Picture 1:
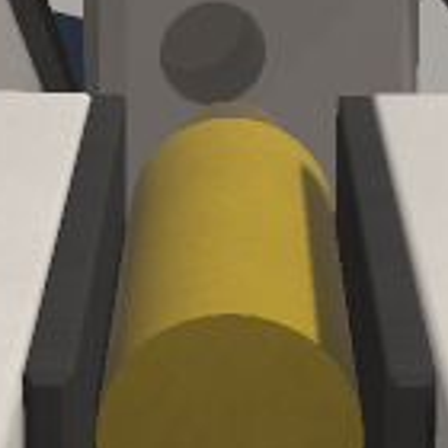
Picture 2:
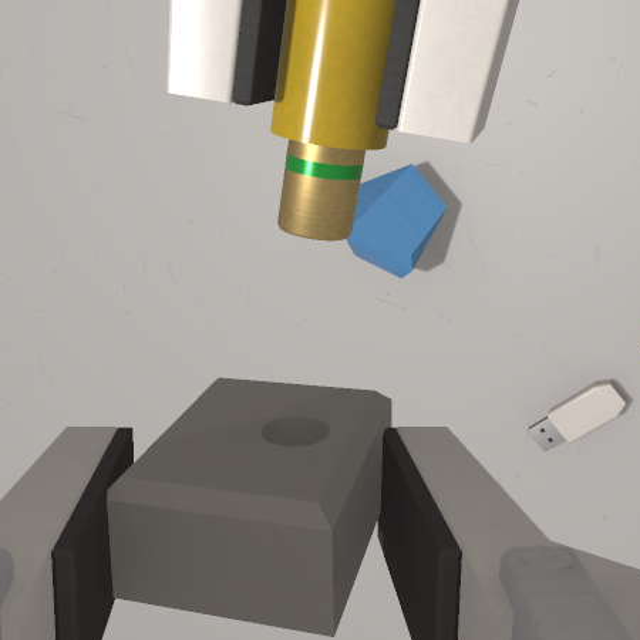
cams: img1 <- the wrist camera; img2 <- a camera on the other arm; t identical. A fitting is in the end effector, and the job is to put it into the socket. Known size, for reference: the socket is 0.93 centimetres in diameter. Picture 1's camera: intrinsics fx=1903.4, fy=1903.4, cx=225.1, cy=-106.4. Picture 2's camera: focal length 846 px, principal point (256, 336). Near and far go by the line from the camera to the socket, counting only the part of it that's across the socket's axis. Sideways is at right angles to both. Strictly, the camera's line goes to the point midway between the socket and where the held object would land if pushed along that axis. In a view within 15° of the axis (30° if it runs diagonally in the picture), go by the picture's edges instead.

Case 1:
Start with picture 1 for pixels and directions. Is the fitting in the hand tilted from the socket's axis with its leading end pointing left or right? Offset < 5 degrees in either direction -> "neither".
right

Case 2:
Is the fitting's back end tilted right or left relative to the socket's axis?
left
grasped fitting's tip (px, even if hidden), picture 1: (231, 159)
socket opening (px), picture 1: (213, 53)
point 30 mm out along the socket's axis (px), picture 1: (282, 166)
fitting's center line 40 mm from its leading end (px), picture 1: (229, 415)
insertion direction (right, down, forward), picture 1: [-0.17, -0.19, 0.97]
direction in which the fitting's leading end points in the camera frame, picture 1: [0.00, -0.20, 0.98]
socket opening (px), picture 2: (295, 430)
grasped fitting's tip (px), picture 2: (314, 230)
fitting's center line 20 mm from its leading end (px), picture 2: (340, 57)
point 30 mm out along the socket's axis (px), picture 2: (287, 204)
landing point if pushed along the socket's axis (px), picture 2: (318, 431)
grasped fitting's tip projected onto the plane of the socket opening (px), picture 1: (177, 59)
